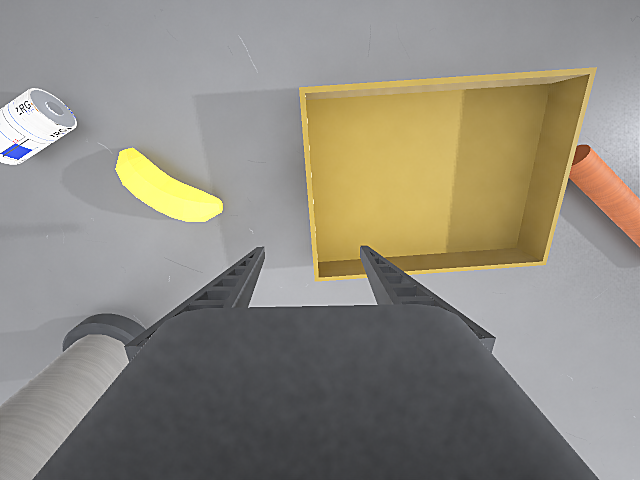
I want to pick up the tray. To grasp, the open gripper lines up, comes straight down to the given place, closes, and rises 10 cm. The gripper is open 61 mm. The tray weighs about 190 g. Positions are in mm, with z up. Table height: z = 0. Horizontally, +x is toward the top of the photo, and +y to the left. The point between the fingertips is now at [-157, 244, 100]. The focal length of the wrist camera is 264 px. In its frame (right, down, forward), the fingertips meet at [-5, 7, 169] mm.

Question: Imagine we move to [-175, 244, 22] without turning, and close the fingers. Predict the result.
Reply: It's held firmly, and lifts cleanly.

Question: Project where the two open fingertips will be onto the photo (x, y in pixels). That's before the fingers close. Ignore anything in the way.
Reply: [280, 236] and [345, 235]

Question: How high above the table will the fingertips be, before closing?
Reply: 22 mm

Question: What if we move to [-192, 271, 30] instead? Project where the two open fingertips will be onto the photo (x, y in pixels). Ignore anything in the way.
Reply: [251, 257] and [316, 256]

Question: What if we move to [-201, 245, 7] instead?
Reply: [282, 255] and [341, 254]

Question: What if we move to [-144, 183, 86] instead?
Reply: [358, 224] and [447, 223]
